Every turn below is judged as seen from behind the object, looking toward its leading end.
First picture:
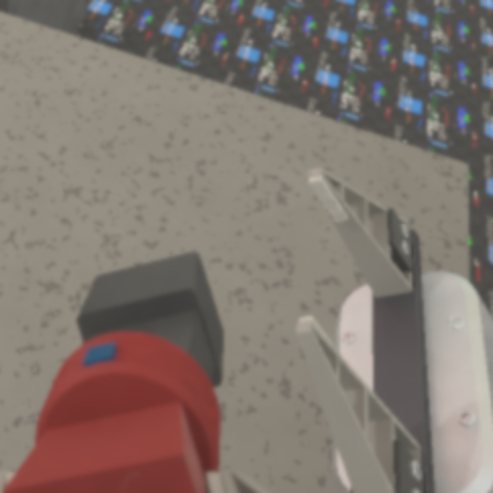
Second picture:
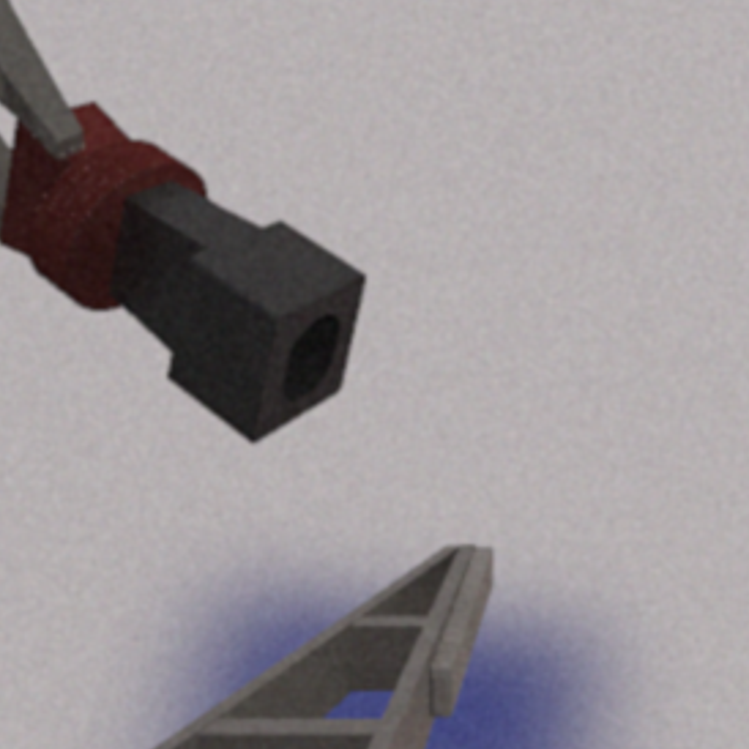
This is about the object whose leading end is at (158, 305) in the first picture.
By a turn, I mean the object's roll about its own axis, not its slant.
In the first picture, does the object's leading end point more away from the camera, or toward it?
away
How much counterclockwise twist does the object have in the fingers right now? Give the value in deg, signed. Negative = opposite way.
18
